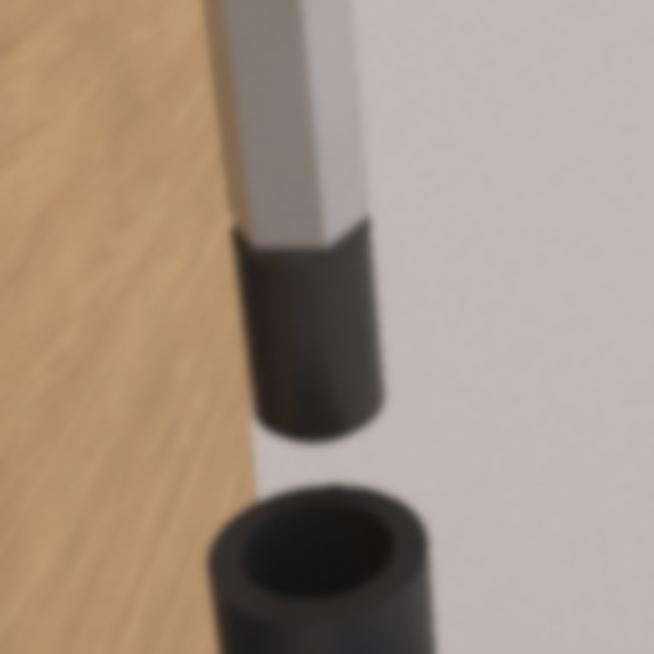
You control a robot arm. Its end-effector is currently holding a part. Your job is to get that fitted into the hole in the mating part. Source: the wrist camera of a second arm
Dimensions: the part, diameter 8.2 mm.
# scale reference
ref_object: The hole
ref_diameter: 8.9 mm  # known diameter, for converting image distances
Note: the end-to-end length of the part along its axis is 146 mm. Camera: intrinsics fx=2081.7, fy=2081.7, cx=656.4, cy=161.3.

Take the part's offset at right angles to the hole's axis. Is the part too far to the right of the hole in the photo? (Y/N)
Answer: Y

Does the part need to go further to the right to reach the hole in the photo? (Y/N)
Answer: N

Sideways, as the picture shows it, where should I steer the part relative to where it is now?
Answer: Further left

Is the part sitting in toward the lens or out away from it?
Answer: out

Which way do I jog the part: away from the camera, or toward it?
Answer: toward

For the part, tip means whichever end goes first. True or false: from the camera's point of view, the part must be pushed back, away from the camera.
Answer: False

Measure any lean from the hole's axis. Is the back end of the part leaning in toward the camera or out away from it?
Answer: toward

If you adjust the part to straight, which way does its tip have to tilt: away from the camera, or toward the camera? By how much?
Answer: Toward the camera, 3 degrees

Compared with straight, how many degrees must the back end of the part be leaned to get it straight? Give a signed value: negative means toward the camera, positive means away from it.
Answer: +3°
